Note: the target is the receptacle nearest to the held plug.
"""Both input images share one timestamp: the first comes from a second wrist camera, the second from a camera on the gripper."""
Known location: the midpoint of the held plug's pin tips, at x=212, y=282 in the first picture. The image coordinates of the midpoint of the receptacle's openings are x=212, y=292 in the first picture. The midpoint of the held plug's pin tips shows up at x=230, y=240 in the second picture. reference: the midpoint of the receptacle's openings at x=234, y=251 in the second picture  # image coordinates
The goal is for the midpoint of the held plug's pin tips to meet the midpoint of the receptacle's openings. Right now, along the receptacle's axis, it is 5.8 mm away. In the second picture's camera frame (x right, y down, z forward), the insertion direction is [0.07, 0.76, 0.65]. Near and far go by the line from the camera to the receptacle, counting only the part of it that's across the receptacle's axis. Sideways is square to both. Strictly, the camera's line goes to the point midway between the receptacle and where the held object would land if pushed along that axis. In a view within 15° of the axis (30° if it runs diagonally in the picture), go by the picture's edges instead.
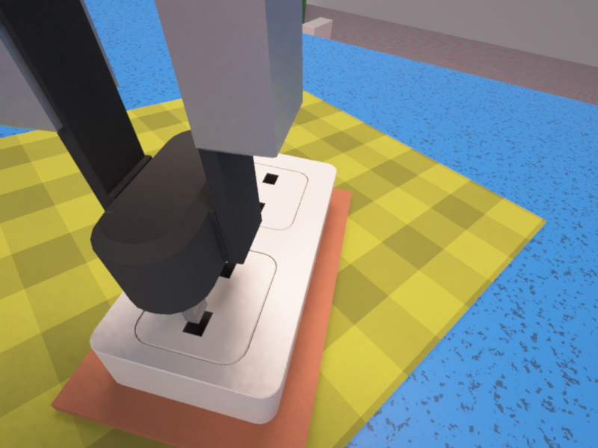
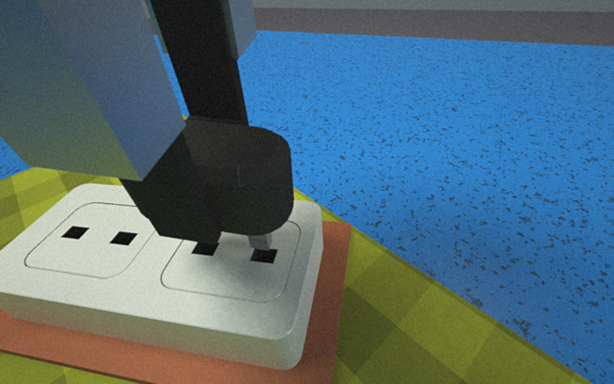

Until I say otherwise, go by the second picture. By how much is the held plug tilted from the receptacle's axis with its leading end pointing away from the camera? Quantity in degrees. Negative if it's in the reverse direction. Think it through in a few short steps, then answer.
Leading end at x=230, y=240
30 mm back along its center line: x=208, y=176
If it were straight, that would be at x=205, y=168
The difference has a component of 7.5 px nearer to the camera
At about 2.04 px/mm, that's 7.5 / 2.04 = 3.7 mm
Its tail end leans asin(3.7 / 30) = 7° that way, so its leading end points further from the camera
Answer: +7
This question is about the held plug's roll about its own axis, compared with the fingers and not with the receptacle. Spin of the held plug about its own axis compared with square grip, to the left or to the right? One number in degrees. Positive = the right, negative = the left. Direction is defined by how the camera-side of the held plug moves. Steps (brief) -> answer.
Across its leading end, its midline runs from x=192, y=233 to x=270, y=246
Square in the fingers, that would run from x=192, y=233 to x=270, y=246
So it's rolled about 0°
Answer: 0
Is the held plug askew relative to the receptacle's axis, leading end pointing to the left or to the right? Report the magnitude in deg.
0 deg
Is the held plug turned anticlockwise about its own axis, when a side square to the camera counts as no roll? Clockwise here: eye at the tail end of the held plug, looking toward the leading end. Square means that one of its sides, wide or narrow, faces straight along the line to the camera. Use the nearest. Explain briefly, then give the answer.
Across its leading end, its midline runs from x=192, y=233 to x=270, y=246
Square to the camera, that would run from x=188, y=255 to x=269, y=225
So it's rolled about 36° clockwise
Answer: no
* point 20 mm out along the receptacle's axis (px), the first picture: x=206, y=251
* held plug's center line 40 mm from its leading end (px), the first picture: x=175, y=181
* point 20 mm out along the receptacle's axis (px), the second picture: x=219, y=210
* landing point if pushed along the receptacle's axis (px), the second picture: x=234, y=250
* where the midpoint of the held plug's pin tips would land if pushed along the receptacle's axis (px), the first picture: x=213, y=293
